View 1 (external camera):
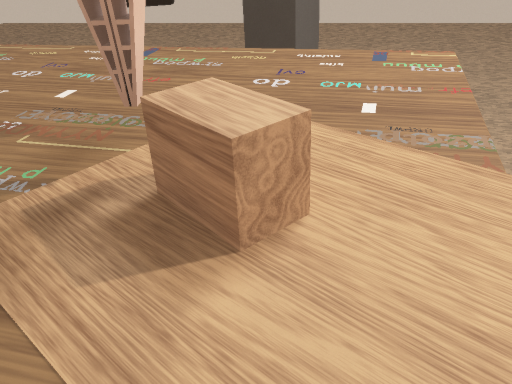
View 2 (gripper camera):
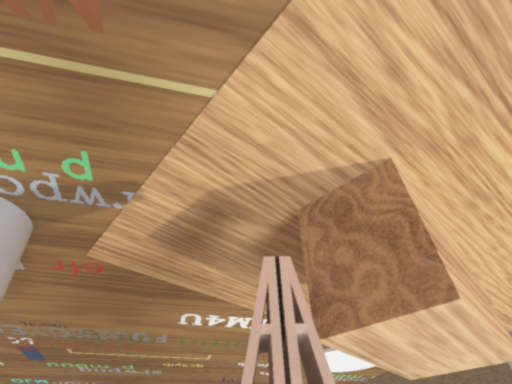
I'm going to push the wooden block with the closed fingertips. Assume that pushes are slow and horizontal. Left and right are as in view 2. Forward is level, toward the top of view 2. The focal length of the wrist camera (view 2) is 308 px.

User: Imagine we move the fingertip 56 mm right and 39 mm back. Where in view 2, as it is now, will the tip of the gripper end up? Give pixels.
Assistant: [394, 308]

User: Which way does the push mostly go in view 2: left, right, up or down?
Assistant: right

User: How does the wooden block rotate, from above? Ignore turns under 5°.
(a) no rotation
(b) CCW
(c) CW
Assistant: a

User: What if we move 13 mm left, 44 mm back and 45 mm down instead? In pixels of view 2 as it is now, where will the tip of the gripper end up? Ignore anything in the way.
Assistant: [244, 234]

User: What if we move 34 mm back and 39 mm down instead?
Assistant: [268, 232]

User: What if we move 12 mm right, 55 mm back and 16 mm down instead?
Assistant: [292, 291]

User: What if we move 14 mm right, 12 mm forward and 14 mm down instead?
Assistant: [313, 214]

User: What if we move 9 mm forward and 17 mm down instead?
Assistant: [273, 212]

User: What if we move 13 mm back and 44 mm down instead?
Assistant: [268, 198]

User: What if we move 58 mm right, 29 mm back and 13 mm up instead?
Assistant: [418, 329]
